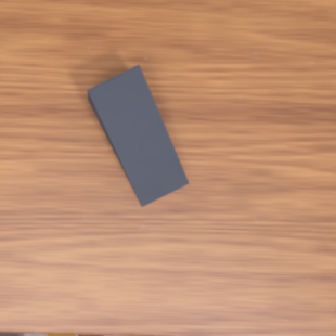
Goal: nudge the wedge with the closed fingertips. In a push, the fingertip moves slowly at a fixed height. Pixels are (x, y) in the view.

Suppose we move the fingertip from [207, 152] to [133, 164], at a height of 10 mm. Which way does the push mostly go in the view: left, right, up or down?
left

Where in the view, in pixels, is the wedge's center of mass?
[131, 123]

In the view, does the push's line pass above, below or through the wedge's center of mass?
Below it

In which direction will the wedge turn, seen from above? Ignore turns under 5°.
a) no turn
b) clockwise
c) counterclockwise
b
